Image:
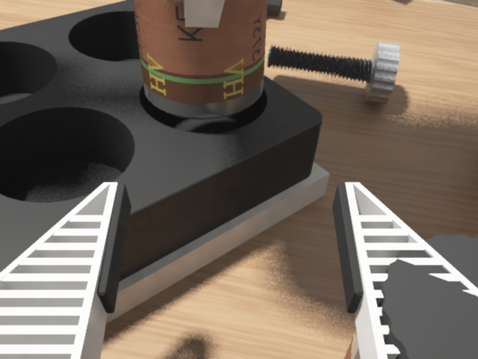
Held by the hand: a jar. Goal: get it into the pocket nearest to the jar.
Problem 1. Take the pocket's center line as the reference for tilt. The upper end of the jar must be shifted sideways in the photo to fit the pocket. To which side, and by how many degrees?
Right, 3°

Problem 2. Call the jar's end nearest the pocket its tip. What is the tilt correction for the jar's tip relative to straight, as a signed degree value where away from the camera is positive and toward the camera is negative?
+2°

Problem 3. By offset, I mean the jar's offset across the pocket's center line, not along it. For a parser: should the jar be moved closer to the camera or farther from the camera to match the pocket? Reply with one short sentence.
It should be moved farther from the camera.

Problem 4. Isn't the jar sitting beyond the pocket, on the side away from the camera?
No
